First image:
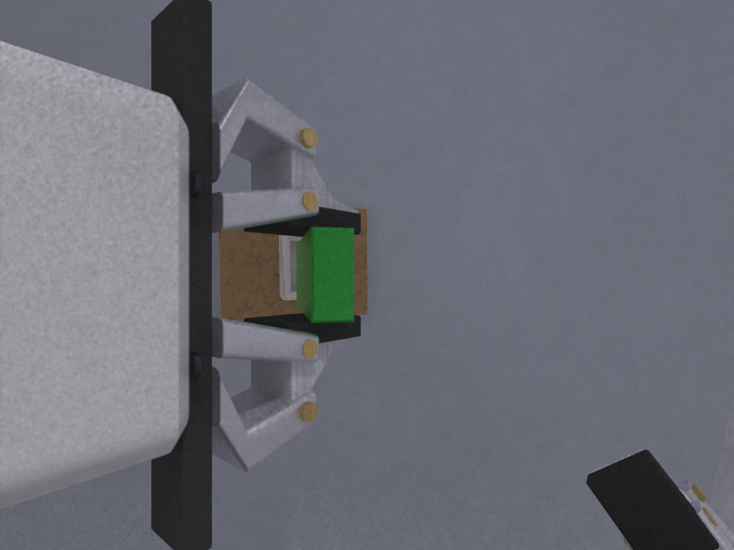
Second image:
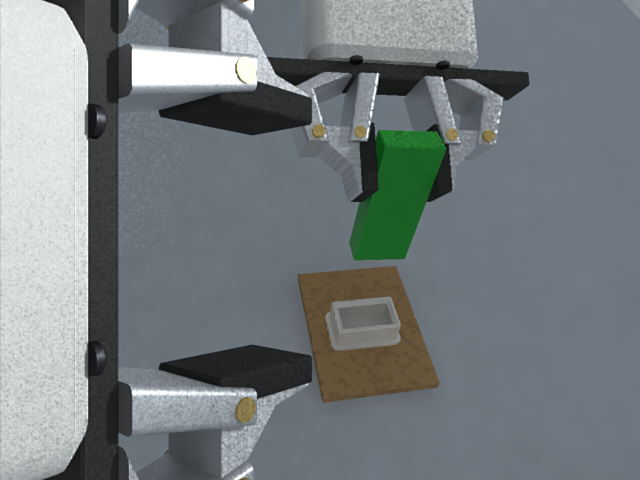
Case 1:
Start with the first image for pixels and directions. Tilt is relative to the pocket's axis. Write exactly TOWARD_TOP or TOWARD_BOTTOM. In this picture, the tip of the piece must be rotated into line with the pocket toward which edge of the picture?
TOWARD_TOP
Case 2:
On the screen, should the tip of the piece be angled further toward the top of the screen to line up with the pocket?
Yes
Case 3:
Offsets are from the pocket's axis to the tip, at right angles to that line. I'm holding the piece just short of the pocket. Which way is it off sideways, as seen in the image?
Left.
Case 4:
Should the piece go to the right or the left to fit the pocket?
It should go to the right.
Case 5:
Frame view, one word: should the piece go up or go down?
up
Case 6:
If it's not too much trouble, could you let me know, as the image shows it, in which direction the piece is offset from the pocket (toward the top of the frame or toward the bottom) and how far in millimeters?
Toward the bottom of the frame, 1.4 mm
